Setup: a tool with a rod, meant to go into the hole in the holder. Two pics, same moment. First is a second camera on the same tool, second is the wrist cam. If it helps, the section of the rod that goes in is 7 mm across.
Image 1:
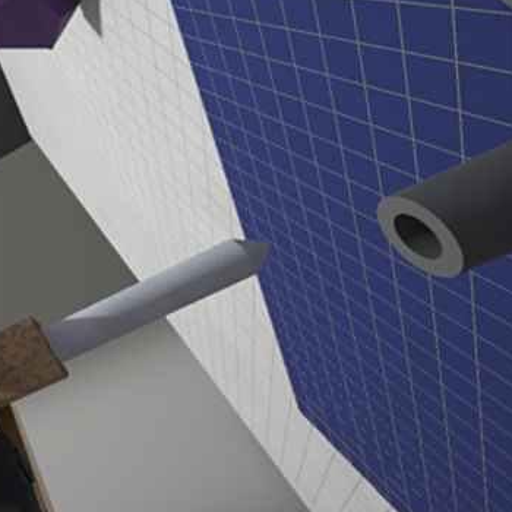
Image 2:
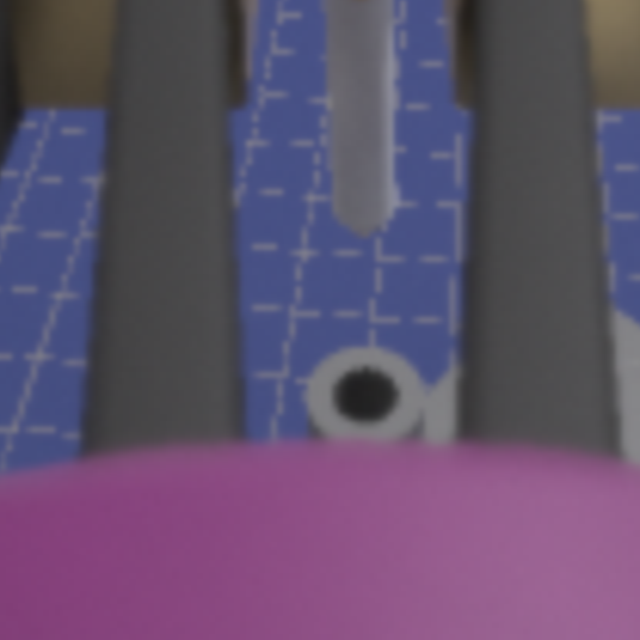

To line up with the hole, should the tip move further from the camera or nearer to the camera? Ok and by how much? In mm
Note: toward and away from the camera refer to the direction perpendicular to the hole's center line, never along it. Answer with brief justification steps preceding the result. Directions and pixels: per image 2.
Image 2: tip at (364, 233), hole at (365, 395)
Image 1: tip at (267, 244), hole at (417, 236)
Let g be the gap along the axis, d the offset away from image 2's camera, and s the offset to the right in image 2
s ≈ -0.2 mm
In image 2 it looks 16.7 mm out along the axis: 0.62 g + 0.79 d = 16.7
In image 1 it looks 14.7 mm out along the axis: 0.9 g + 0.31 d - 0.3 s = 14.7
Solving: g = 12.3 mm, d = 11.5 mm
=> 11.5 mm nearer
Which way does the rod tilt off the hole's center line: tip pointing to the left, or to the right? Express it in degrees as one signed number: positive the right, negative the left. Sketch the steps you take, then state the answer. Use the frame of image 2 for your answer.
Tip at (364, 233)
30 mm back along its center line: (359, 20)
If it were straight, that would be at (365, 21)
The difference has a component of 6.6 px to the left
At about 9.84 px/mm, that's 6.6 / 9.84 = 0.7 mm
Its back end leans asin(0.7 / 30) = 1° that way, so its tip points to the right
=> 1
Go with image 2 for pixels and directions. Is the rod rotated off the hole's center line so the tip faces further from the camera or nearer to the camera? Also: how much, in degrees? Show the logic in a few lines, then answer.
Tip at (364, 233)
30 mm back along its center line: (359, 20)
If it were straight, that would be at (365, 21)
The difference has a component of 0.4 px further from the camera
At about 6.13 px/mm, that's 0.4 / 6.13 = 0.1 mm
Its back end leans asin(0.1 / 30) = 0° that way
=> 0°
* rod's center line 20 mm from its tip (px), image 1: (147, 301)
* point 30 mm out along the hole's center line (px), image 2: (366, 192)
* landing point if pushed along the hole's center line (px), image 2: (364, 309)
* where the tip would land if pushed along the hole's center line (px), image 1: (350, 207)
